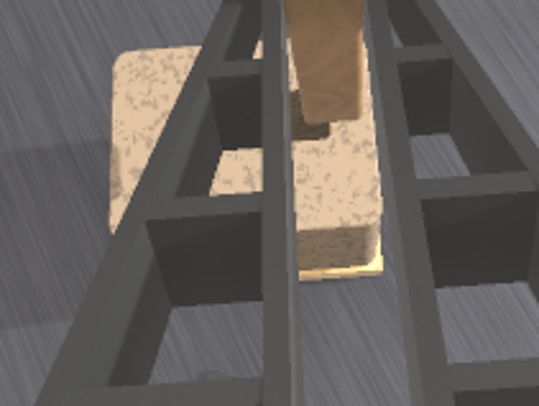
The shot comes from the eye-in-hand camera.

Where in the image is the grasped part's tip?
[331, 94]
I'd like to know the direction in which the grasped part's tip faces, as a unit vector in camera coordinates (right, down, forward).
[0.07, 0.43, 0.90]
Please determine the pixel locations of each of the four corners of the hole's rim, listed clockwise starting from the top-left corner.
[274, 91], [327, 87], [331, 138], [277, 142]
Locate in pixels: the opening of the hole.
[302, 114]
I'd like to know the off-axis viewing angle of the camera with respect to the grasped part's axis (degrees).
18°
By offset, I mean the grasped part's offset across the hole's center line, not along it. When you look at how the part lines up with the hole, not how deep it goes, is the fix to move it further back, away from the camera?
Yes
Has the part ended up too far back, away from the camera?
No
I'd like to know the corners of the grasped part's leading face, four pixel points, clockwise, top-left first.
[300, 69], [357, 64], [363, 120], [304, 125]
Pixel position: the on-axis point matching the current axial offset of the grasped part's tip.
[294, 66]
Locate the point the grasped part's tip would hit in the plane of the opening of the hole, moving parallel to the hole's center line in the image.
[334, 140]
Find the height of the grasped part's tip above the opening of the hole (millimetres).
30 mm
